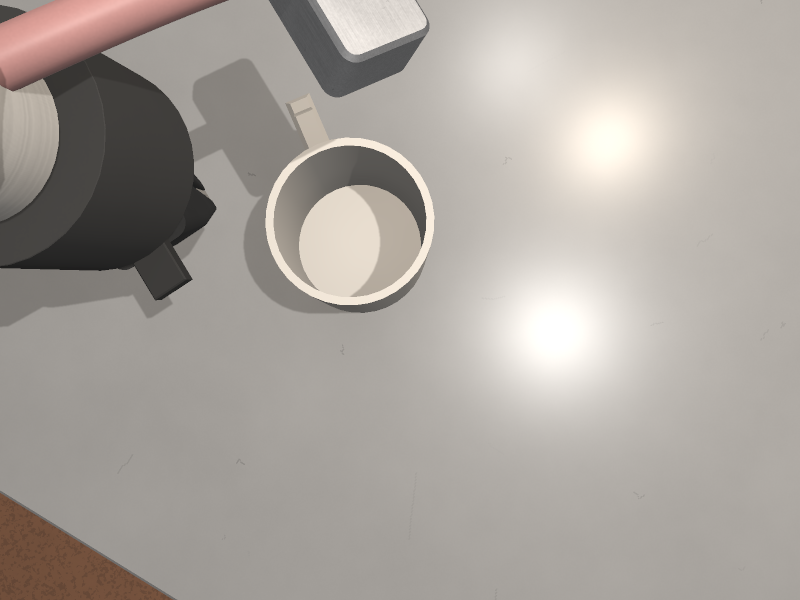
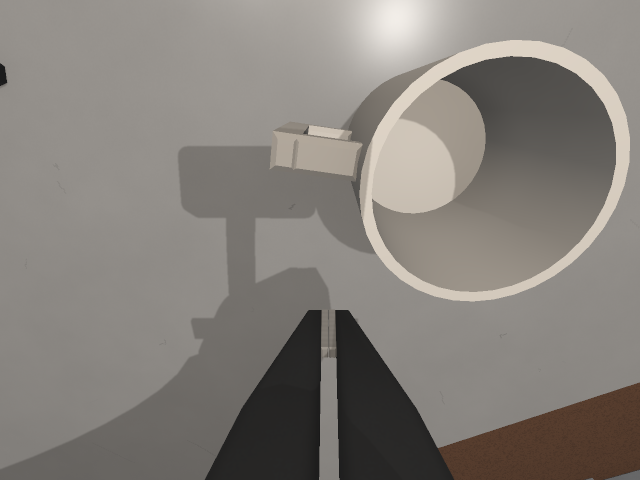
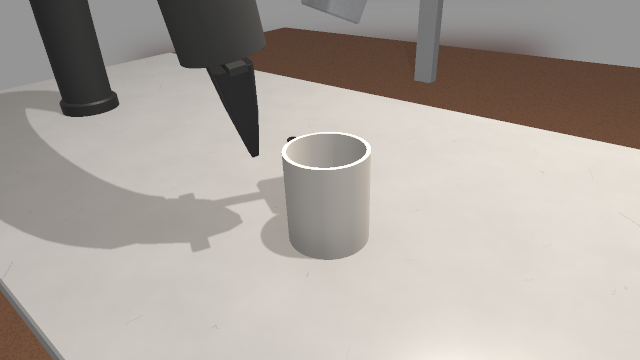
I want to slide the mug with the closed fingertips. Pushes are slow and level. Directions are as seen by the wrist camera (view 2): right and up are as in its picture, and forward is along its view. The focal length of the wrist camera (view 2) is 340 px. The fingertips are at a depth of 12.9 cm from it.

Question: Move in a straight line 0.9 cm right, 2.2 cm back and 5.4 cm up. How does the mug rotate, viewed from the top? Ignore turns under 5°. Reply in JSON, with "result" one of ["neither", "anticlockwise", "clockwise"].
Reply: {"result": "clockwise"}

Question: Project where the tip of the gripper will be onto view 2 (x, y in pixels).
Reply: (358, 156)

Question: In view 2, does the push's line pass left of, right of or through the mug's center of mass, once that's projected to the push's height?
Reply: Left of it

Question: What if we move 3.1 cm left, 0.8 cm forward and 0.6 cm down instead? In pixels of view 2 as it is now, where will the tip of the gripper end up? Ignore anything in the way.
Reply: (250, 325)

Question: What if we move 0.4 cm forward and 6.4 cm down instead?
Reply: (328, 475)

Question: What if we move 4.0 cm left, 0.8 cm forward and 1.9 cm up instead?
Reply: (228, 262)

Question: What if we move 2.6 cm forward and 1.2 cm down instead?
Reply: (327, 327)

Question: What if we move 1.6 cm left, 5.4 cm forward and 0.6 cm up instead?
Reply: (296, 281)

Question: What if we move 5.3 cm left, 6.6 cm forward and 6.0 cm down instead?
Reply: (232, 394)

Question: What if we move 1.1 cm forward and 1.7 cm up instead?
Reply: (327, 267)
